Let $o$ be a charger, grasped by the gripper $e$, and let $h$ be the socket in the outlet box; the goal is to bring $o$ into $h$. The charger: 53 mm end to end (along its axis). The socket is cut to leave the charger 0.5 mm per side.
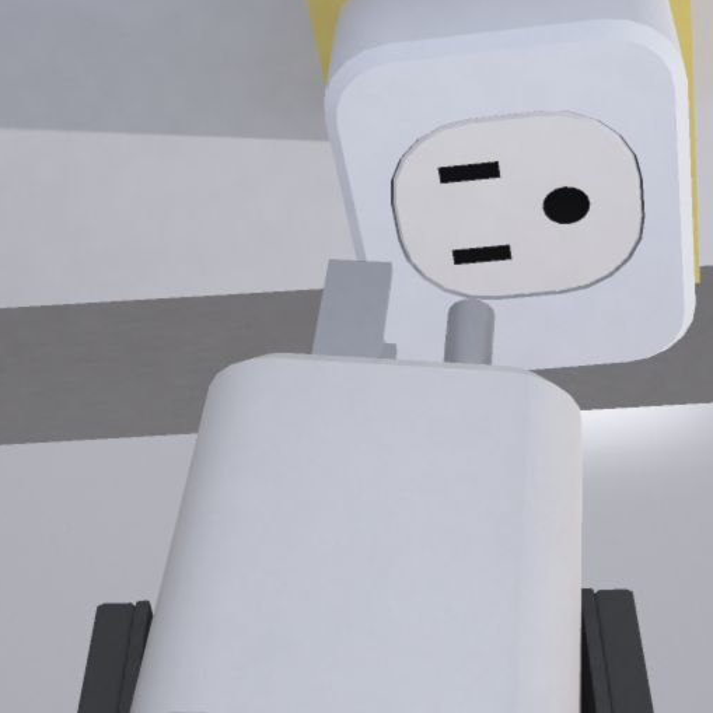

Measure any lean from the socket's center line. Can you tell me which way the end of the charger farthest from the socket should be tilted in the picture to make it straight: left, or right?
Right
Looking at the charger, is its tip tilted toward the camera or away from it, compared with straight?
toward
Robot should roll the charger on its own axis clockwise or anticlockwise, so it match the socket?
anticlockwise
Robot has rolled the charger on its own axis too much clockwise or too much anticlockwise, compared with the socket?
clockwise
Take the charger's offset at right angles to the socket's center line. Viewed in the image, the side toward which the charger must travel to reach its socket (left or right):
Right
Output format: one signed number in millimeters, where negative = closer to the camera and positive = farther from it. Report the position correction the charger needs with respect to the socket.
8.3
